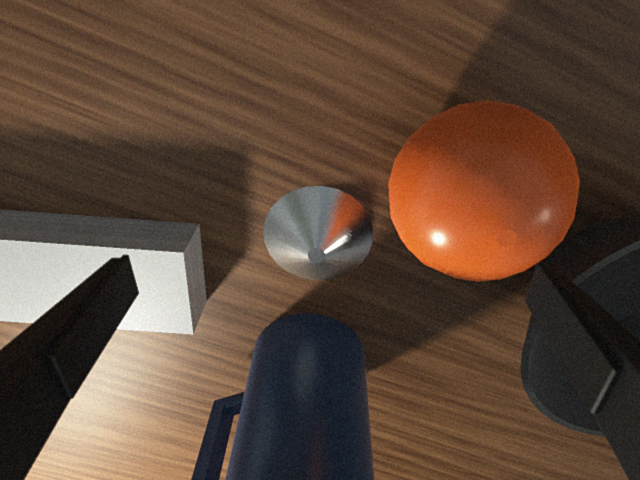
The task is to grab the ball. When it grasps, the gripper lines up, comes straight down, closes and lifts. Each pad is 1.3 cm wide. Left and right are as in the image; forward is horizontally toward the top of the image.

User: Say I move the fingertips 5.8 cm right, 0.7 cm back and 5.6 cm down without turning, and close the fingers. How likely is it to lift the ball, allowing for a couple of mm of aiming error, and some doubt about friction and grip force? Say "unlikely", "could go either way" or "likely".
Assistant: could go either way
